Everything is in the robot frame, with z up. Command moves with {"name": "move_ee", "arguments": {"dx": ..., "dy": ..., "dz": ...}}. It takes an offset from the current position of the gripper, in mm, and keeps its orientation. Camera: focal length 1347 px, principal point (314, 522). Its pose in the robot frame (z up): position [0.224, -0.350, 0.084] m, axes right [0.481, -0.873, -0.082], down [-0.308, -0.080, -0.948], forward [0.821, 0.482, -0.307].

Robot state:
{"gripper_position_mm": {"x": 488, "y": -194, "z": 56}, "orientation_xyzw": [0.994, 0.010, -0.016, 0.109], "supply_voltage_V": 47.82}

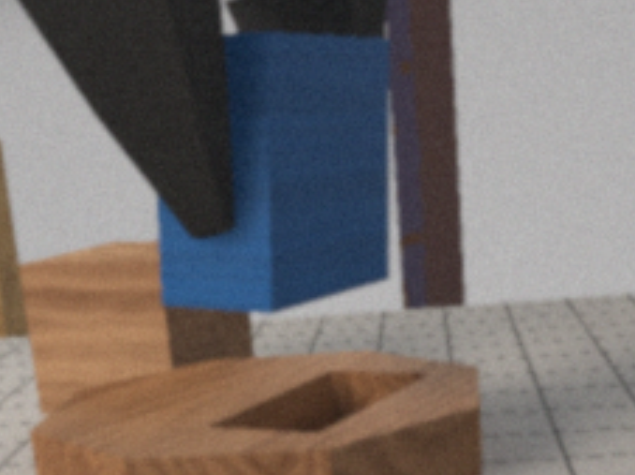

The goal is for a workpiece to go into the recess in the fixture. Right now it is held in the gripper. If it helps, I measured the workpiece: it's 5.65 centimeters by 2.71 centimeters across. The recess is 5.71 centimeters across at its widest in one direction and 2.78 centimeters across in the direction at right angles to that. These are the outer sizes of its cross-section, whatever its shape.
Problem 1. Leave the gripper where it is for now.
{"name": "move_ee", "arguments": {"dx": 0, "dy": 0, "dz": 0}}
